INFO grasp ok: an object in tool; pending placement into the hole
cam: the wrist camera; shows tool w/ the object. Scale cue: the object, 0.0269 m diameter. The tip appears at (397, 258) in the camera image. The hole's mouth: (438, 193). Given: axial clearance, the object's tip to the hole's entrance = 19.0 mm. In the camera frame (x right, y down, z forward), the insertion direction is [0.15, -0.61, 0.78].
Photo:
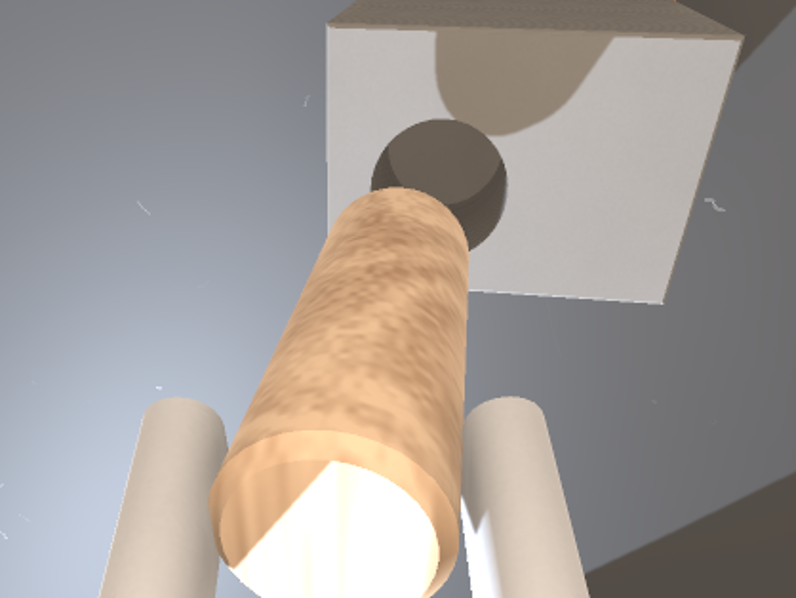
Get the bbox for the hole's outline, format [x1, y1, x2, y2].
[370, 119, 507, 259]

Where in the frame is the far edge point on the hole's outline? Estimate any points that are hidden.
(424, 258)

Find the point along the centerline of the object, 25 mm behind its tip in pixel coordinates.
(383, 316)

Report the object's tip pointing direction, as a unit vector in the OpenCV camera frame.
[0.15, -0.61, 0.78]

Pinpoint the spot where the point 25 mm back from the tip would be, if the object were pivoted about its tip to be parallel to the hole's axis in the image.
(383, 316)

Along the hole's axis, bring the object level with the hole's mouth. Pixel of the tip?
(405, 224)

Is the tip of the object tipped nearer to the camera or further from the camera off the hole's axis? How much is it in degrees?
0°

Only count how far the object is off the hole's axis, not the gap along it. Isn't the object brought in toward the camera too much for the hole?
No

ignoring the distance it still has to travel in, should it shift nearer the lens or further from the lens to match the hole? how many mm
nearer the lens, 7.3 mm
